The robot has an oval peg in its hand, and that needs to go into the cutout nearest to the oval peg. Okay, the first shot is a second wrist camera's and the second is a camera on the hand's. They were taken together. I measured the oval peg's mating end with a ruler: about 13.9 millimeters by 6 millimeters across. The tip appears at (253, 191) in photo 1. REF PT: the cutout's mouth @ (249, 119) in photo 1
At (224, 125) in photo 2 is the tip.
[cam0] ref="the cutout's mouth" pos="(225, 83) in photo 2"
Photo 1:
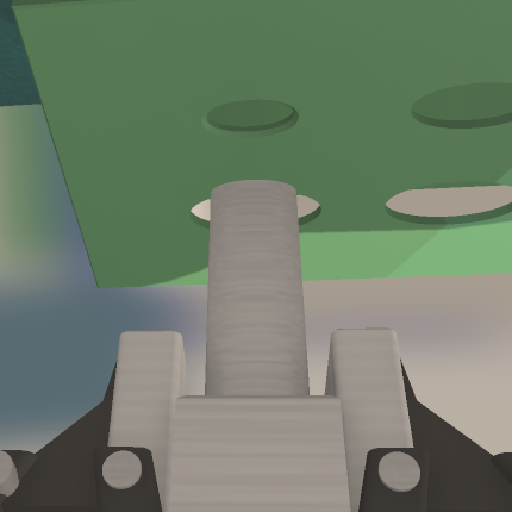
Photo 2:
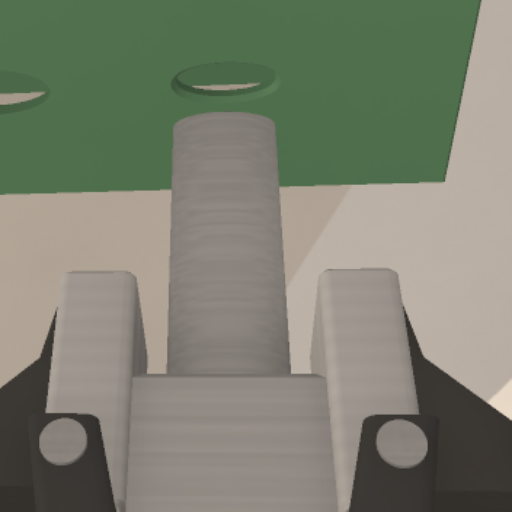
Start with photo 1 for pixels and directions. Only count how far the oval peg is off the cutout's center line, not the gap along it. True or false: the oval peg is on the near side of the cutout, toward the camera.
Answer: False
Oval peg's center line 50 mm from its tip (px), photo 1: (258, 480)
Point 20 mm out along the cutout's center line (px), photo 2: (226, 185)
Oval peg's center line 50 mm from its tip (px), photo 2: (230, 473)
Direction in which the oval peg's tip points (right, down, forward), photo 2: [0.05, -0.77, 0.64]
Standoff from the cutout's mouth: 12.7 mm
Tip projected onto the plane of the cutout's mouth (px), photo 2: (223, 61)
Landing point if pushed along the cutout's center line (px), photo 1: (251, 138)
